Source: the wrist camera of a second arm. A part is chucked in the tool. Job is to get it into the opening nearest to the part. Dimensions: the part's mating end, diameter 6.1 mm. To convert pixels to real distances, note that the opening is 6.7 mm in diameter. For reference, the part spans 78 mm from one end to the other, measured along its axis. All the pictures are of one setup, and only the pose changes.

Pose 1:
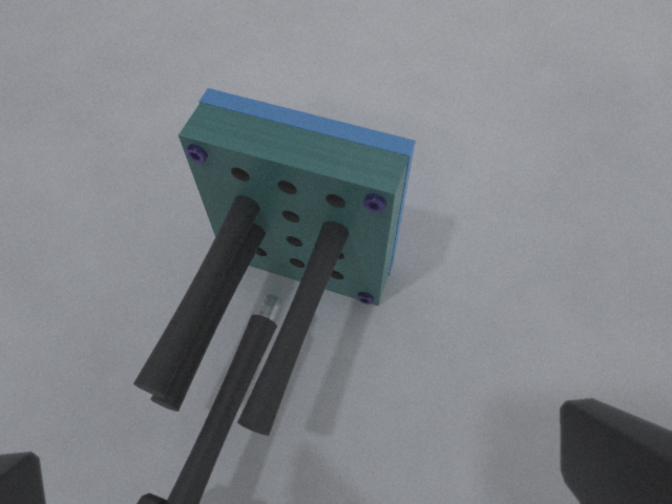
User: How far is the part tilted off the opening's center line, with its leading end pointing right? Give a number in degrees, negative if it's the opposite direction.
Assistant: 0
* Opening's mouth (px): [294, 241]

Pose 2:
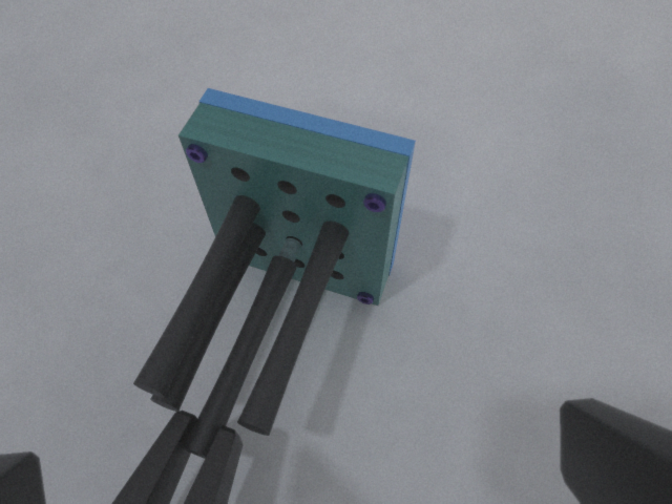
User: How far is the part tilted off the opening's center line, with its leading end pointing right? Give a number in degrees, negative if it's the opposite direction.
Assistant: 0
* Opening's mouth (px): [294, 241]

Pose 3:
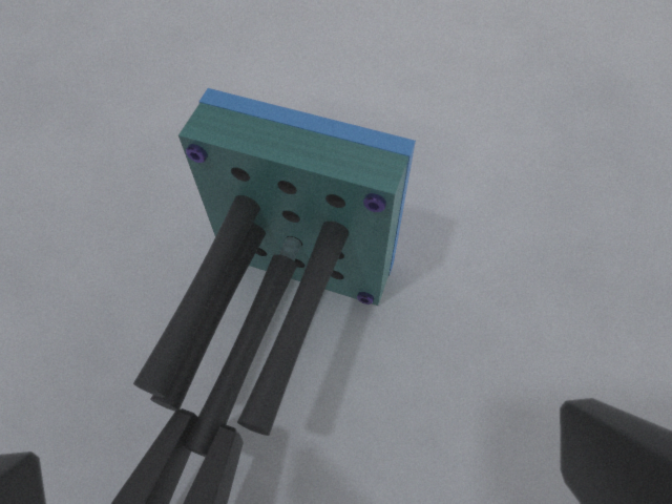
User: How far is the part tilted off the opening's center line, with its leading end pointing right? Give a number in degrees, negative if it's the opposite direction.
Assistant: 0
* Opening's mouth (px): [294, 241]
